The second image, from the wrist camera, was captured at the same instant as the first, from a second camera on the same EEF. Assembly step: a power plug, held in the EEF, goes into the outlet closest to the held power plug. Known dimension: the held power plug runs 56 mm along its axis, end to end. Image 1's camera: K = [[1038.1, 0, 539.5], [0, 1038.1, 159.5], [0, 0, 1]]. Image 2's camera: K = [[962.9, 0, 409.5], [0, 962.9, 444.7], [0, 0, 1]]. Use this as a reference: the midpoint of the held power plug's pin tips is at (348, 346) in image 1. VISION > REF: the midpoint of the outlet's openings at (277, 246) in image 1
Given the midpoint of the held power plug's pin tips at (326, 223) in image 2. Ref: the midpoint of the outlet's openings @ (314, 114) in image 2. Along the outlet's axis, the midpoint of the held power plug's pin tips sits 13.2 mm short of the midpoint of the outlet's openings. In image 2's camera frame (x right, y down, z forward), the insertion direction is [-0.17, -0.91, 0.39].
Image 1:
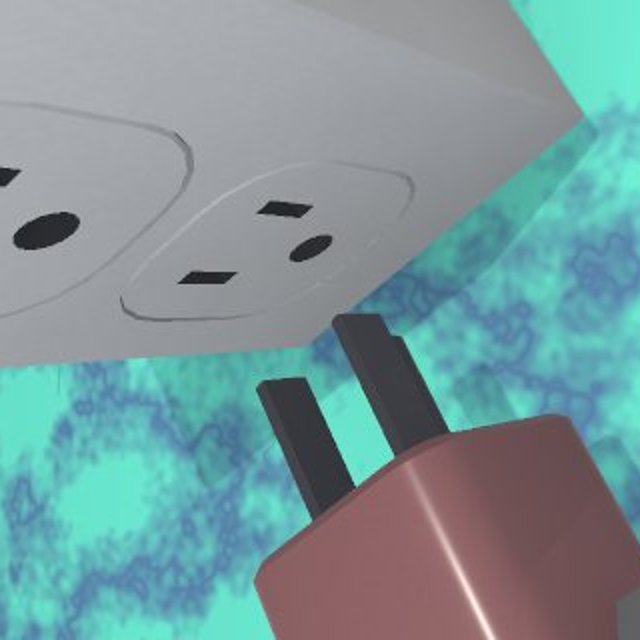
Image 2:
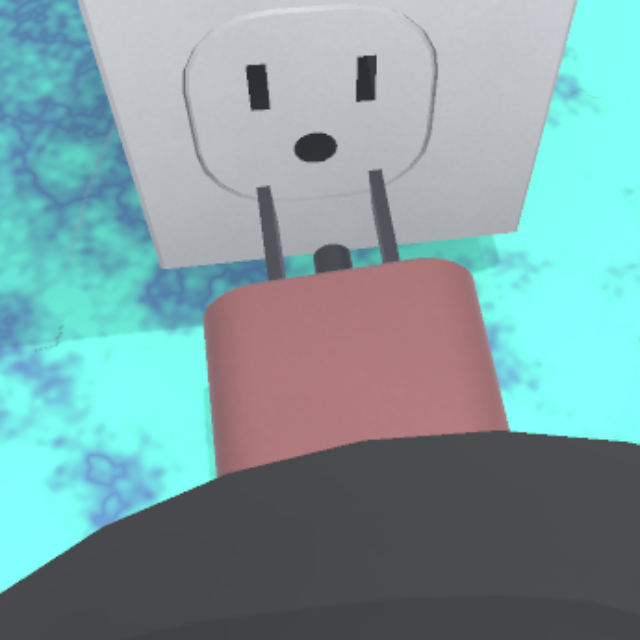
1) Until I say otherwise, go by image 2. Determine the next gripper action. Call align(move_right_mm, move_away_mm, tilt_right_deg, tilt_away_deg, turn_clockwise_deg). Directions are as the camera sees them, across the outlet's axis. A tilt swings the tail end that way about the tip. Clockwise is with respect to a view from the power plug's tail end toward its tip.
align(0.6, -3.9, 0, 3, 4)
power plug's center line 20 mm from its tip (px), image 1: (427, 510)
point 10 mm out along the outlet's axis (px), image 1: (316, 321)
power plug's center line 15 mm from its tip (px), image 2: (343, 326)
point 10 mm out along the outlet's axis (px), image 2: (324, 180)
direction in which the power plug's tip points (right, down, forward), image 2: [-0.17, -0.89, 0.43]
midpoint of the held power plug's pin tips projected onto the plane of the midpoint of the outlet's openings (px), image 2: (312, 137)
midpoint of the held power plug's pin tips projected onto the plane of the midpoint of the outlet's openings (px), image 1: (298, 249)
